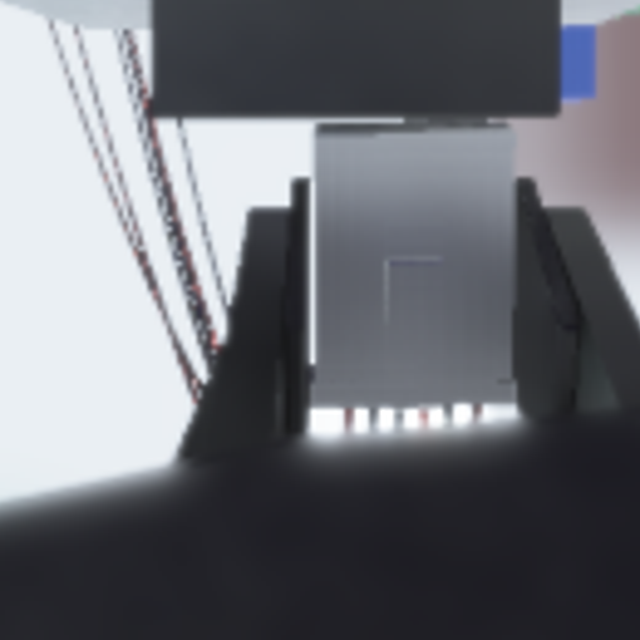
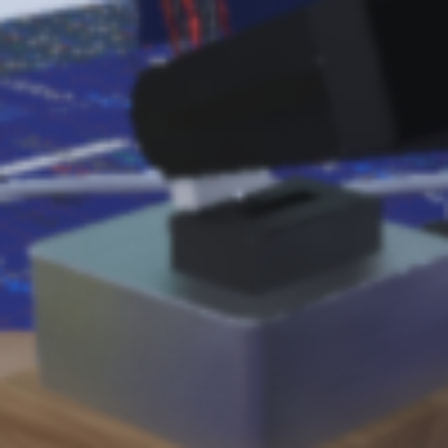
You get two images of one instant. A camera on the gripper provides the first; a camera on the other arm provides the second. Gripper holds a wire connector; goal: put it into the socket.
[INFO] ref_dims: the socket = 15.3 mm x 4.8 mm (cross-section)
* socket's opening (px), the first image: (356, 119)
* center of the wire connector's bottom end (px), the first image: (413, 125)
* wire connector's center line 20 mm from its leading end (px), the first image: (412, 380)
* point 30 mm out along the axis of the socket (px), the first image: (358, 532)
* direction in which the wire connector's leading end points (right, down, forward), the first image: [-0.01, -0.98, -0.19]
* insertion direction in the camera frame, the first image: [-0.01, -1.00, -0.04]
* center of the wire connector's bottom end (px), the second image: (223, 198)
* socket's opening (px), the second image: (277, 203)
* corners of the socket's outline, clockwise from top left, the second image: (228, 212), (300, 189), (325, 195), (252, 219)
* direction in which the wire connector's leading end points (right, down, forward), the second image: [0.16, 0.93, 0.34]
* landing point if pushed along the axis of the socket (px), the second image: (223, 201)
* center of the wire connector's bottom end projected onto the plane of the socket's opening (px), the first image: (413, 119)
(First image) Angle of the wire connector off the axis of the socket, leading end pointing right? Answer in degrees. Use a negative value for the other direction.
0
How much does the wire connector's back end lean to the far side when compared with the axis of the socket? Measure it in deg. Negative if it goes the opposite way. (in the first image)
8
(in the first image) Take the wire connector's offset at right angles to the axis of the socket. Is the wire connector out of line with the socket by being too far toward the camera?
No
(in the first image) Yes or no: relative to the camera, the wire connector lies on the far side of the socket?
Yes
